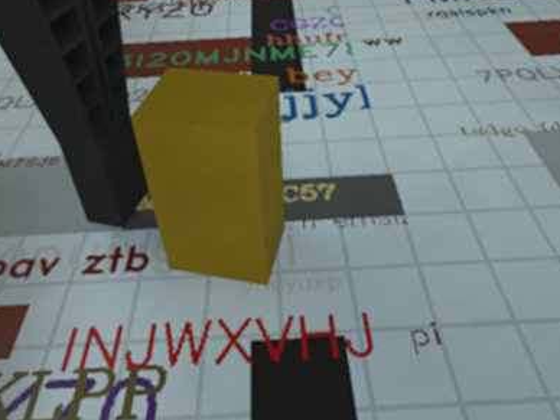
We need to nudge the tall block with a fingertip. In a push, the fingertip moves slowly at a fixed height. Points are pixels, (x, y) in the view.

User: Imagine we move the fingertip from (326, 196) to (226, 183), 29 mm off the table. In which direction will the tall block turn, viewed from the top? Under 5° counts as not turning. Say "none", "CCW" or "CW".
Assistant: none
